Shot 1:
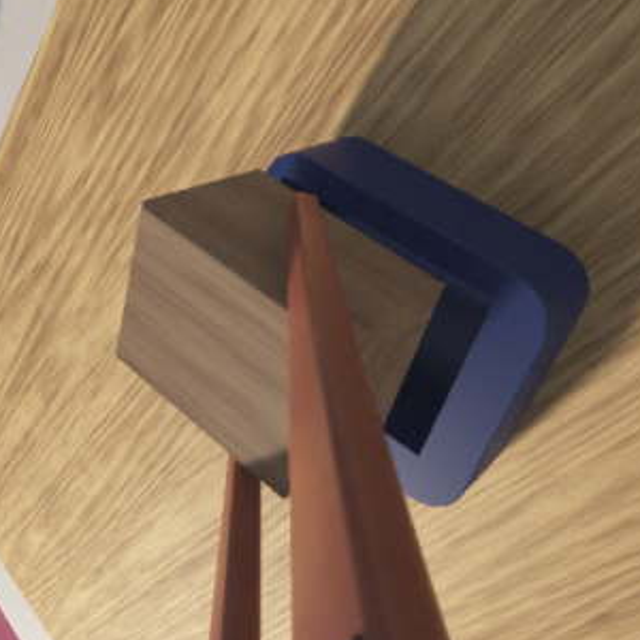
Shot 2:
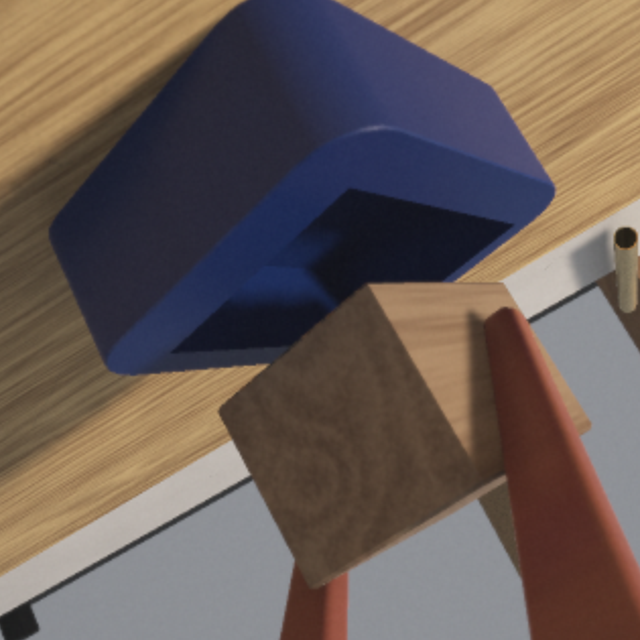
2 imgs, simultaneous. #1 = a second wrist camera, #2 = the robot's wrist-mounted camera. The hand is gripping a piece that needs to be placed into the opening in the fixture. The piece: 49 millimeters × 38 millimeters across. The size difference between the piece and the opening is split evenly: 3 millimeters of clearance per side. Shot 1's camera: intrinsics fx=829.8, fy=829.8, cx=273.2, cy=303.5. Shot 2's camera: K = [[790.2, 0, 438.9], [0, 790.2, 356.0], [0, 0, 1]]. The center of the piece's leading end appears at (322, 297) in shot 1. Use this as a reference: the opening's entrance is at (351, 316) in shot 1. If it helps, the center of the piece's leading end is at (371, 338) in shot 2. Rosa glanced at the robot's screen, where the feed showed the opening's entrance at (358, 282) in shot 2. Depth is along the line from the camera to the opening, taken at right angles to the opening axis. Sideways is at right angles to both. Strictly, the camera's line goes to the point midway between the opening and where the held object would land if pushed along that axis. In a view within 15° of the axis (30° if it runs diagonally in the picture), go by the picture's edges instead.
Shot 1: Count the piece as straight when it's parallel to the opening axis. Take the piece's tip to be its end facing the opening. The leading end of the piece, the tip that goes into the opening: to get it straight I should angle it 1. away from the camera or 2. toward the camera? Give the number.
1

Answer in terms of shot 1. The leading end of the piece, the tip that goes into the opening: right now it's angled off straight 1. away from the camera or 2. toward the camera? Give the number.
2

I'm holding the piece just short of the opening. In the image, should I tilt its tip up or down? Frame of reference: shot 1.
Up

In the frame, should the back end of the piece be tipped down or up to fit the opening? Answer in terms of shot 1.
down

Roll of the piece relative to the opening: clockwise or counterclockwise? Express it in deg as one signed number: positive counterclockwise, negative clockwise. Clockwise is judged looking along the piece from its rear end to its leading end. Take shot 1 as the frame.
0

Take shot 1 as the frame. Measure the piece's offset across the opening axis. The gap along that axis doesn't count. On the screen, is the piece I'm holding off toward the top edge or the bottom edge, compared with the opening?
top

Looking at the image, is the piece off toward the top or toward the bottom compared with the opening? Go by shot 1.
It's off toward the top of the image.
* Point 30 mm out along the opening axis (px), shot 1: (269, 365)
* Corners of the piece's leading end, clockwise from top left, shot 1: (262, 172), (442, 284), (382, 422), (227, 306)
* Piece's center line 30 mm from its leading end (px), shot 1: (228, 342)
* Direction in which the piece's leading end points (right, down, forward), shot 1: [0.64, -0.30, 0.71]
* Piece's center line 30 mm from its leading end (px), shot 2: (451, 478)
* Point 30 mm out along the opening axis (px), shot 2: (437, 427)
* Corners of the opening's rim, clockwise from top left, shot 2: (169, 353), (349, 187), (515, 224), (364, 341)
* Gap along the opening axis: 8.3 mm
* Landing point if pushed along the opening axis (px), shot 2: (351, 301)
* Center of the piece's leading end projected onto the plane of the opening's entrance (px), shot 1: (343, 285)
